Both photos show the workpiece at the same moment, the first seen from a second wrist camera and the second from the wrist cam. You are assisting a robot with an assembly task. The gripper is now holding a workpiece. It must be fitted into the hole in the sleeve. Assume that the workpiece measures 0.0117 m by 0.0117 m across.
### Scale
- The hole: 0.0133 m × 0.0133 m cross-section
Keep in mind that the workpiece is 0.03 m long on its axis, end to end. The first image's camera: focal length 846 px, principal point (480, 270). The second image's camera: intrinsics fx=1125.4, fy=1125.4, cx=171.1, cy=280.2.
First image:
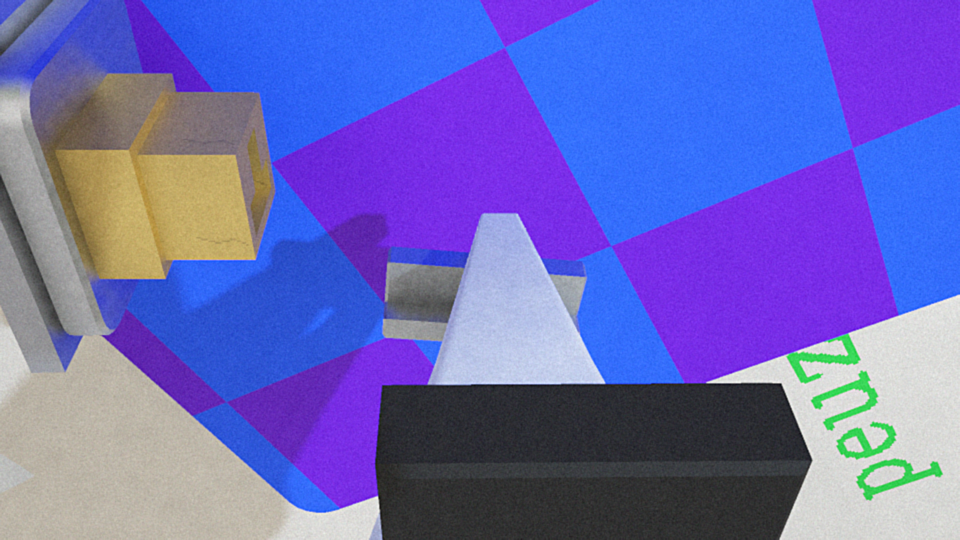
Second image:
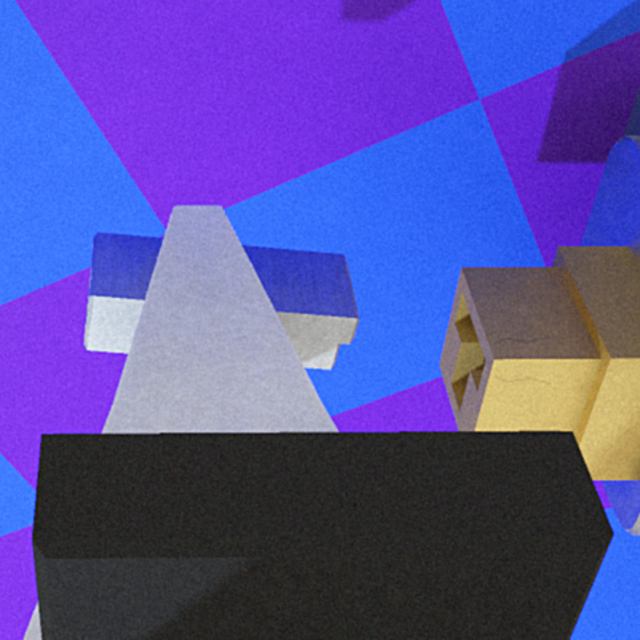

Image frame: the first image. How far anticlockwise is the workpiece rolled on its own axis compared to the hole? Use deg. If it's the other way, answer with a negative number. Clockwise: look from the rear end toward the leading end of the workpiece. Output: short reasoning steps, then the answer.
Across its leading end, its midline runs from (384, 309) to (387, 256)
Matched to the hole, that would run from (384, 309) to (387, 256)
So it's rolled about 0°
Answer: 0
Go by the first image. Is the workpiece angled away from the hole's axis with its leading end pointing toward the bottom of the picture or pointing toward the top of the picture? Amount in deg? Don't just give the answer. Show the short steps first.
Leading end at (386, 283)
30 mm back along its center line: (577, 297)
If it were straight, that would be at (580, 283)
The difference has a component of 15.5 px toward the bottom of the picture
At about 6.4 px/mm, that's 15.5 / 6.4 = 2.4 mm
Its rear end leans asin(2.4 / 30) = 5° that way, so its leading end points toward the top of the picture
Answer: up, 5°
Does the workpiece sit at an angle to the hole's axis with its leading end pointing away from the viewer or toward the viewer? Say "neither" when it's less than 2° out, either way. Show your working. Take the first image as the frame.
If it were straight, the workpiece would be seen about 85° from end-on
It's seen about 90° from end-on
Its rear end leans 90 - 85 = 5° away from the viewer, so its leading end points toward the viewer
Answer: toward
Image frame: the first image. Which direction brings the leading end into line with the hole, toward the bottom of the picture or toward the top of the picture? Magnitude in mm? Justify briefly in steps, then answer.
Leading end at (386, 283), hole at (257, 175)
Gap along the axis ≈ 19.0 mm
Pushed straight in, it lands at (261, 284)
Its miss has a component of 108.9 px toward the bottom of the picture
Scale that way ≈ 6.61 px/mm
Offset = 108.9 / 6.61 = 16.5 mm
Answer: up, 16.5 mm
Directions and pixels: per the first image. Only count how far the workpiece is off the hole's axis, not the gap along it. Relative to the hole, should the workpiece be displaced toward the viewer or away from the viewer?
Toward the viewer
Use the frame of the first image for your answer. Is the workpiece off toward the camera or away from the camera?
away from the camera
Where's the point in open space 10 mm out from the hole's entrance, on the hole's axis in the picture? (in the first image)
(324, 175)
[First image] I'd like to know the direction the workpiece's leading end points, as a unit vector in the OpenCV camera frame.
[-0.99, -0.08, -0.10]
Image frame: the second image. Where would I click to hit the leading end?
(343, 323)
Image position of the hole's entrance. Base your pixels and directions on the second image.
(464, 362)
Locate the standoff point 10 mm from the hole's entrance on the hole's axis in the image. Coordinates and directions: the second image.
(389, 362)
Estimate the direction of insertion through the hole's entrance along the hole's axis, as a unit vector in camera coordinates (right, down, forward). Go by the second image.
[1.00, 0.00, 0.03]
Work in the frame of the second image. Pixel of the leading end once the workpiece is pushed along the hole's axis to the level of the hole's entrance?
(501, 322)
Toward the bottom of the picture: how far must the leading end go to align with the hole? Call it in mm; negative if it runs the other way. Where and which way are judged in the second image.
+5.0
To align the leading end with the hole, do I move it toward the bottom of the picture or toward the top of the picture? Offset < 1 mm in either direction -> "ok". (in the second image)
down
